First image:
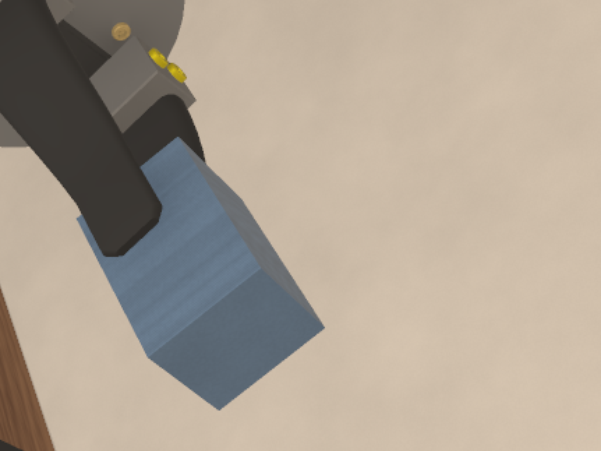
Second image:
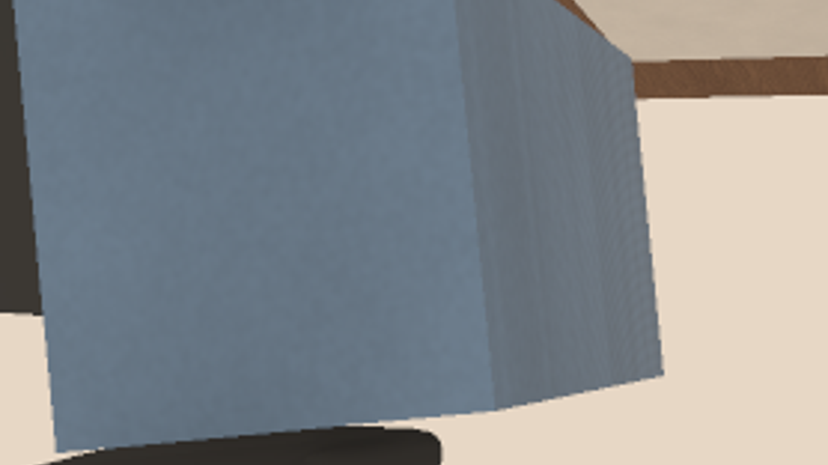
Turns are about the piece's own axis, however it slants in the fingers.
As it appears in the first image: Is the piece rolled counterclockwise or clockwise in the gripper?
Clockwise
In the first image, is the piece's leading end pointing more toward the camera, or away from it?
Toward
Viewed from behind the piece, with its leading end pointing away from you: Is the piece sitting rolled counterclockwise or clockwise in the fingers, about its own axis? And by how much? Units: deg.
Counterclockwise, 6°
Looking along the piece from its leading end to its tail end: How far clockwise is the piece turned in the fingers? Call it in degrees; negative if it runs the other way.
+6
